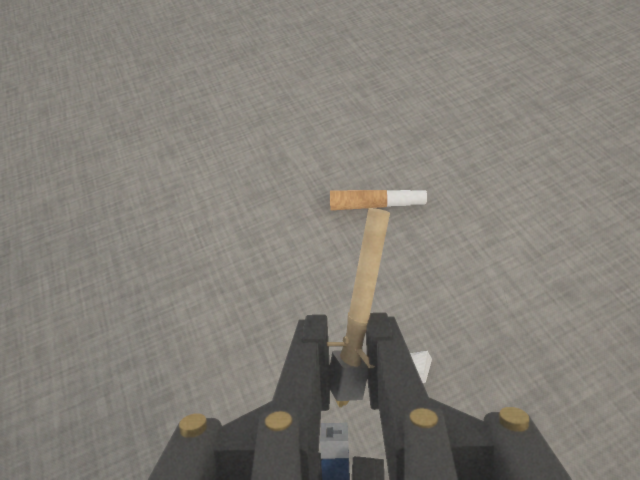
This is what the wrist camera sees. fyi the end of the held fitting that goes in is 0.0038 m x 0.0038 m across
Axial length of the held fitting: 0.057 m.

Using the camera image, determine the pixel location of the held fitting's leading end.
(341, 404)

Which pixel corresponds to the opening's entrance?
(334, 431)

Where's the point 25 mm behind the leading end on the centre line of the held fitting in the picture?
(357, 325)

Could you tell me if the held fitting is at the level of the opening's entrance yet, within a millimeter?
no

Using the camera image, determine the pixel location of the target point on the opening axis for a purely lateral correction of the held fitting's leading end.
(333, 416)

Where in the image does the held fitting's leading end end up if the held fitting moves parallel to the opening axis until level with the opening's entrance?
(342, 419)

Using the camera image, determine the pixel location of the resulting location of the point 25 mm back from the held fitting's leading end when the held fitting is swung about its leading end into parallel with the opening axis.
(338, 324)

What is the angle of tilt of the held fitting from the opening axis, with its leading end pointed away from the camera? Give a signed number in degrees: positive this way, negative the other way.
-1

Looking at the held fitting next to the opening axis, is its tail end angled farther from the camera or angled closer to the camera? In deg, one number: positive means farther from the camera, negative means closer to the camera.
+1

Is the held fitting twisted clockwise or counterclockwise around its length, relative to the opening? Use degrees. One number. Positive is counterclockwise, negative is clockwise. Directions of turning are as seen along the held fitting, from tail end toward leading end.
+20

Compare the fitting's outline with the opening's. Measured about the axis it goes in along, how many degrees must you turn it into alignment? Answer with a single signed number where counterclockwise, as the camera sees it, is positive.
-20 degrees

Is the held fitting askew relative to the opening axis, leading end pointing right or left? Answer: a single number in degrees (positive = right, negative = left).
-12

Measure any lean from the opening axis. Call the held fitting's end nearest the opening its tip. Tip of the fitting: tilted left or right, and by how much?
Left by 12°

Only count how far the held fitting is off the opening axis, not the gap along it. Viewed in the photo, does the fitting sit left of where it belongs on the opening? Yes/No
No

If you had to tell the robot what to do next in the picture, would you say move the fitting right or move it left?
I'd say move it left.

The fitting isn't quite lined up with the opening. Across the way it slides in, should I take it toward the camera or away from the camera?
toward

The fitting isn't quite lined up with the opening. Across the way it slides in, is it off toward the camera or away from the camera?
away

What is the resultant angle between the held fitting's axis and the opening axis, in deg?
12
